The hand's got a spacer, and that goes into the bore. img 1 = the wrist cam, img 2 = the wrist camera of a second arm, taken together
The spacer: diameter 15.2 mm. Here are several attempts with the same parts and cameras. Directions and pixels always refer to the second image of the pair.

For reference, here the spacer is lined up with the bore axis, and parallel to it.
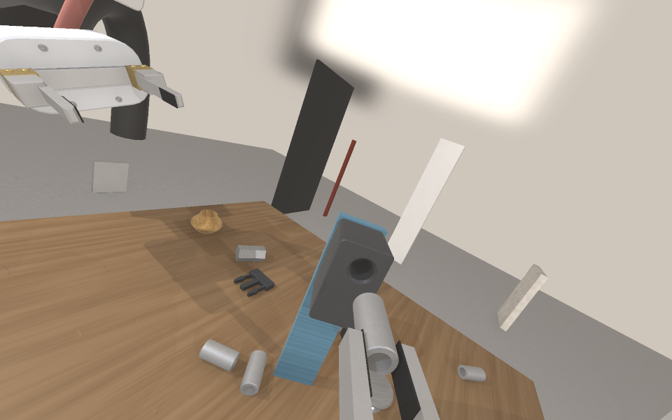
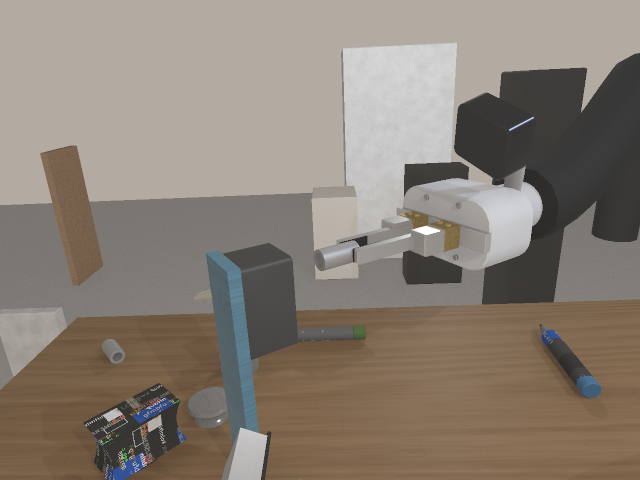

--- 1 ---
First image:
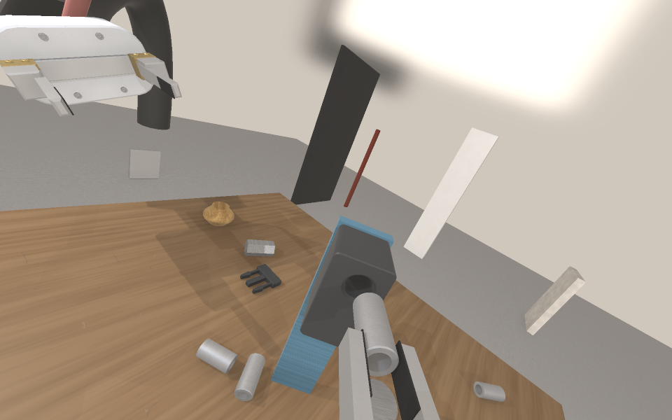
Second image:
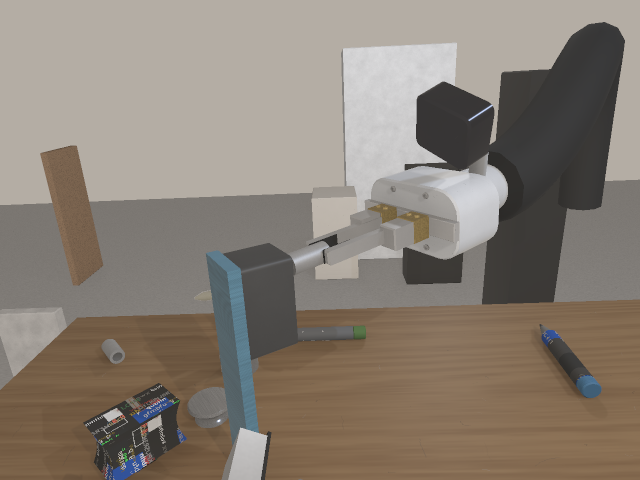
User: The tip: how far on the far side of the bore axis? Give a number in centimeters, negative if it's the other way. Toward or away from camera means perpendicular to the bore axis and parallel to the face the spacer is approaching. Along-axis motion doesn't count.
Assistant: 0.47

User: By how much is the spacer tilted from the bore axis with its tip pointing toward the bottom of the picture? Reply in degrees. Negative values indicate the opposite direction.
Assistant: 6

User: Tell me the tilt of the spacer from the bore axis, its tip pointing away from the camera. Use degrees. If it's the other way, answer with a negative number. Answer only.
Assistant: -2

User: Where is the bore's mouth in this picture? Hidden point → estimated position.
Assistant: (280, 271)

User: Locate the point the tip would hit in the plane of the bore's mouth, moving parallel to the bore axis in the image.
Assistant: (276, 268)

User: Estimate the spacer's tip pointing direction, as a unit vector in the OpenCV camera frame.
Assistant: [-0.80, 0.30, -0.52]

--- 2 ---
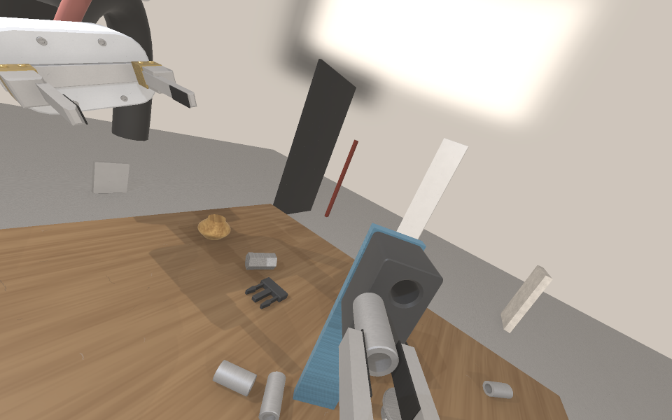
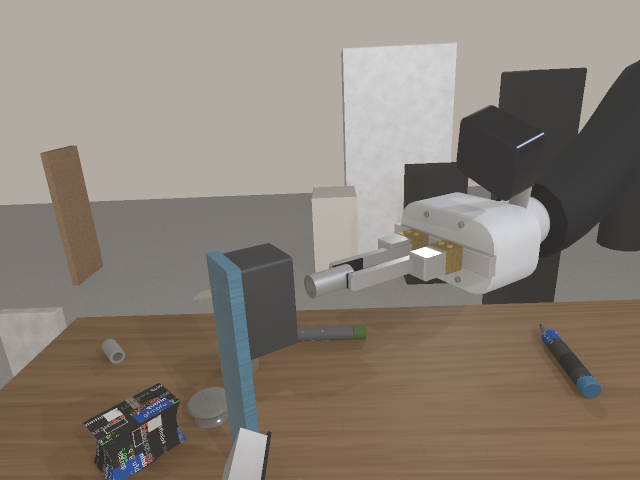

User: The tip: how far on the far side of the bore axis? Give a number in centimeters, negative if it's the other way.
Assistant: -1.53

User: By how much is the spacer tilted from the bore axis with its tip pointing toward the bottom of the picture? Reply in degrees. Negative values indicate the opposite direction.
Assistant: 0

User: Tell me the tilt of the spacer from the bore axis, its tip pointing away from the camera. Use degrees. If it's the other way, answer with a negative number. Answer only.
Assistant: 0

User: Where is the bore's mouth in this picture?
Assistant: (280, 271)

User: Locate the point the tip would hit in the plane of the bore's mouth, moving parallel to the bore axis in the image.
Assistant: (295, 291)

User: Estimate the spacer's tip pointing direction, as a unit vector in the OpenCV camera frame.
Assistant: [-0.85, 0.21, -0.48]

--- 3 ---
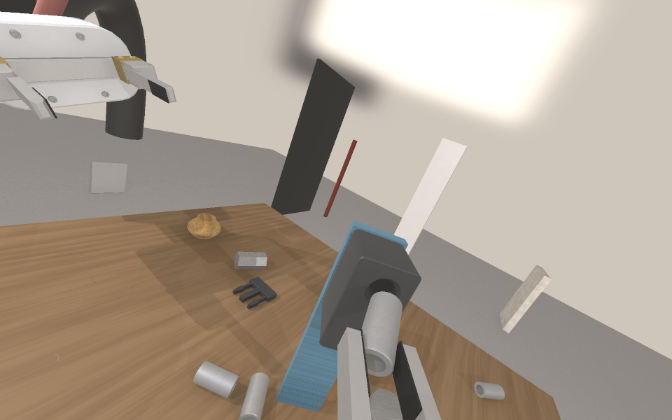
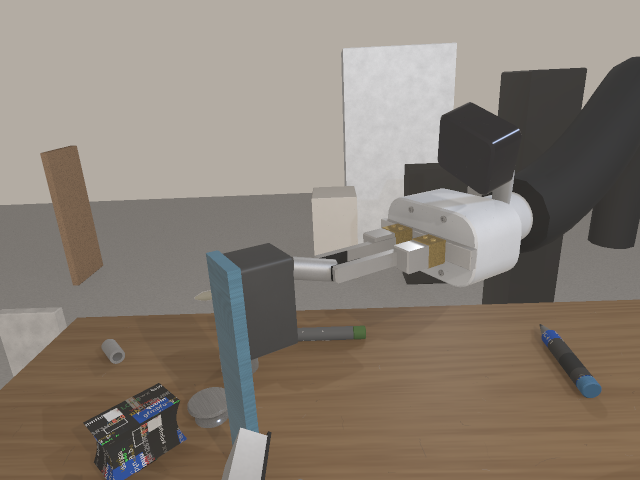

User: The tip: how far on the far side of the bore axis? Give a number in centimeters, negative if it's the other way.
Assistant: 0.00

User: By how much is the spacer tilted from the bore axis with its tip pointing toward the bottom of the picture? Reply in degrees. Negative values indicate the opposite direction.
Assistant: -18

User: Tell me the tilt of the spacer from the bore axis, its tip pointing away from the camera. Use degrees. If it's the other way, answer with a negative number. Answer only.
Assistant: 10

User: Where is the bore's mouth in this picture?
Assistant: (280, 271)

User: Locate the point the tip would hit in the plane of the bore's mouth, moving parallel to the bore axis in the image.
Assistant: (280, 270)

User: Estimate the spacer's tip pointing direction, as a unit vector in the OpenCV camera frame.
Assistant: [-0.95, -0.08, -0.29]

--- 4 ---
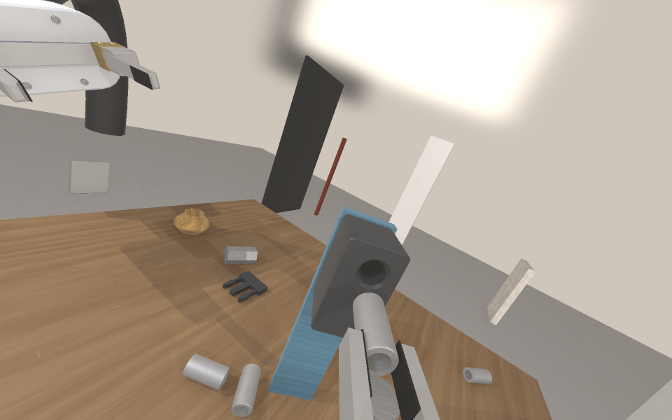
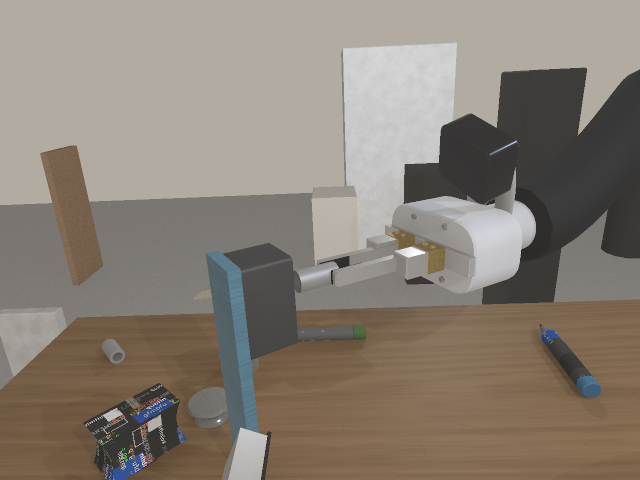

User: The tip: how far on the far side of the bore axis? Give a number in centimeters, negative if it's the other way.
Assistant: 0.46

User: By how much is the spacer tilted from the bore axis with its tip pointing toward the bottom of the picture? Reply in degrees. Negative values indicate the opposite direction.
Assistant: -2

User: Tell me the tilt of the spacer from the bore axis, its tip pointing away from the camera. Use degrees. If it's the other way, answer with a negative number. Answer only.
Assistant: 2

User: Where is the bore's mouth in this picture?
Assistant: (280, 271)

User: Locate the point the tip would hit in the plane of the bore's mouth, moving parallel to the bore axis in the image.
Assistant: (281, 286)

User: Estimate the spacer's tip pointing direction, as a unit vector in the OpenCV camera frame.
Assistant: [-0.87, 0.19, -0.45]

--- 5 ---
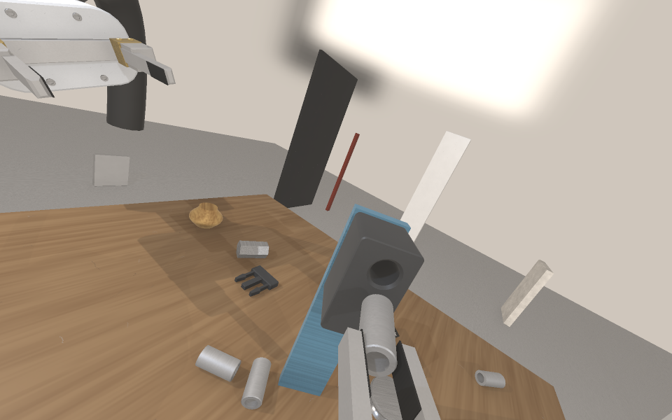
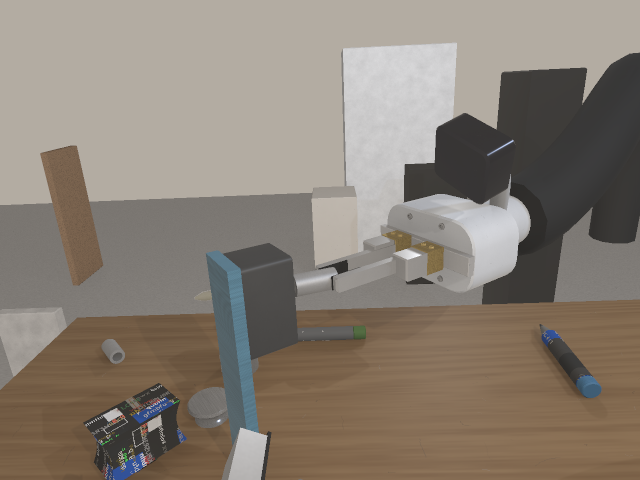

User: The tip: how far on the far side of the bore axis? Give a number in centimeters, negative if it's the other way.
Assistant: 0.61

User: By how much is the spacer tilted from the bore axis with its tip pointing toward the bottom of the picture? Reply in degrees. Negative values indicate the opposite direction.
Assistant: -5

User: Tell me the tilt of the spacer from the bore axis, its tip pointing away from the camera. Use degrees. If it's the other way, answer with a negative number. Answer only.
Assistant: 9

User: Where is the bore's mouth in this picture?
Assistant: (280, 271)

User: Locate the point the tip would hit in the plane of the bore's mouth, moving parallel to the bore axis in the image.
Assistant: (281, 289)

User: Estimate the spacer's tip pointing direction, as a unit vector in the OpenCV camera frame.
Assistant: [-0.93, 0.15, -0.33]
